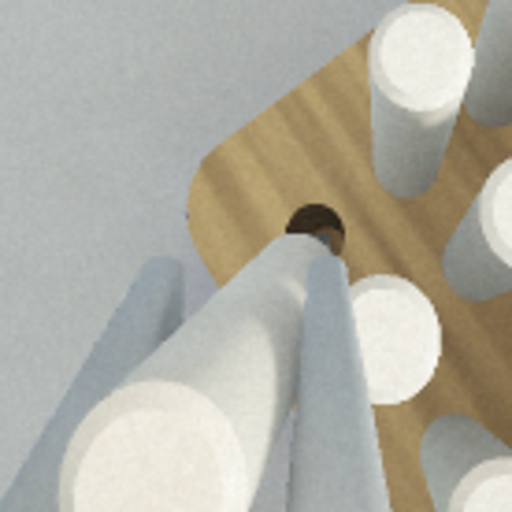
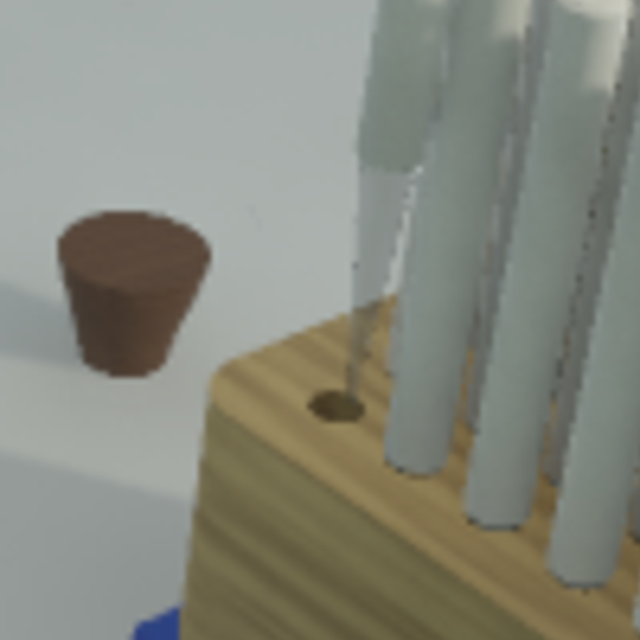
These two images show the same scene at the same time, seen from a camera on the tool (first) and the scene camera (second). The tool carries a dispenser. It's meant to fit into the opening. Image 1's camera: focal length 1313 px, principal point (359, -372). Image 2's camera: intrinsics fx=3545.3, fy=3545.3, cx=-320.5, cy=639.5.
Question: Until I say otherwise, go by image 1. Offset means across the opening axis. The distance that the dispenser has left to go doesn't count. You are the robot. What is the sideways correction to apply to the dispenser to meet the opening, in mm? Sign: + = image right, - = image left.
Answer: -1 mm
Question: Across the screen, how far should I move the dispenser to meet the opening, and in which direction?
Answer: 1 mm to the left
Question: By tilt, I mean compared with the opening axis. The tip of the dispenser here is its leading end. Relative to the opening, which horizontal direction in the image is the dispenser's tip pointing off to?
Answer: Right
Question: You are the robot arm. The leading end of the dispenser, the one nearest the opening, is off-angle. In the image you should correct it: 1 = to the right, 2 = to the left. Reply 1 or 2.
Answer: 2
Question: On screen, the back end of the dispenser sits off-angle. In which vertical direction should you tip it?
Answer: Up
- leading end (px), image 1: (325, 239)
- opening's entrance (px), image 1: (314, 236)
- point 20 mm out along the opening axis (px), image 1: (307, 223)
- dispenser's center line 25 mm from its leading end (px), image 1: (310, 261)
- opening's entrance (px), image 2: (337, 407)
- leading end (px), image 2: (350, 397)
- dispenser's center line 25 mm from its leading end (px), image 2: (372, 258)
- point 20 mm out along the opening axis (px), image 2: (356, 283)
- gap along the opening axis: 0.2 cm
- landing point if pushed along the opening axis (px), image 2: (348, 409)
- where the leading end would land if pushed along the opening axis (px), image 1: (325, 240)
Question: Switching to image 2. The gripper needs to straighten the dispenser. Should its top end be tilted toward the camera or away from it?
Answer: away
